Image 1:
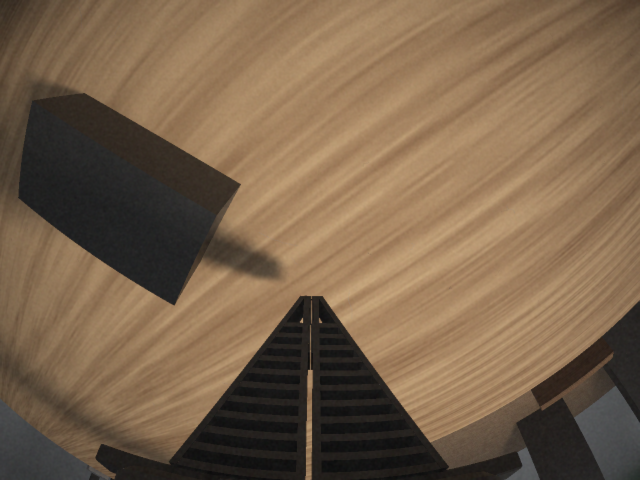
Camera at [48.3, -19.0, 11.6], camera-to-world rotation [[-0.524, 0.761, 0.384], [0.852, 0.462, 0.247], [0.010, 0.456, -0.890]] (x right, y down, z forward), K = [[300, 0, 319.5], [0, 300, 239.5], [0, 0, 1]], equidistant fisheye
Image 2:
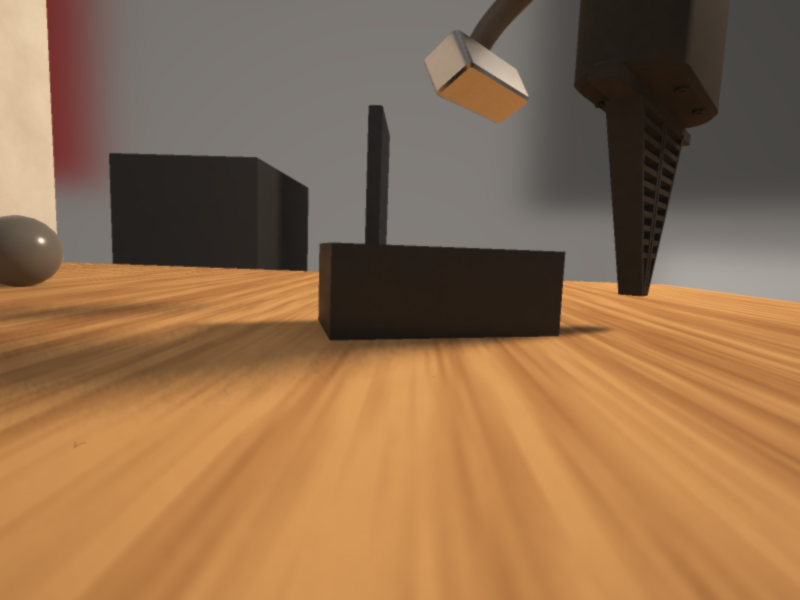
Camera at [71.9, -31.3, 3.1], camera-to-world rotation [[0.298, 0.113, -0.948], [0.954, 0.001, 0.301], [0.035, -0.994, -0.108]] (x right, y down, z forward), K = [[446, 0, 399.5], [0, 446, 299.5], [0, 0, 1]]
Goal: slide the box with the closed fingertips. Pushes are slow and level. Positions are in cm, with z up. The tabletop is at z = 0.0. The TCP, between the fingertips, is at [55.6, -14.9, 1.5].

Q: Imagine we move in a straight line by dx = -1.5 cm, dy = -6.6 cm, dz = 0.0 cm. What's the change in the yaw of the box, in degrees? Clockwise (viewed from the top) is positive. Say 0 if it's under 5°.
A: -8

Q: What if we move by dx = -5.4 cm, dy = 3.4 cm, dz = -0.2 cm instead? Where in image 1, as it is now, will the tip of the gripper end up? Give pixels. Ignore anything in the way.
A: [447, 245]

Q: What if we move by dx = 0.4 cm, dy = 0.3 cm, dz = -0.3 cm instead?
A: [312, 308]
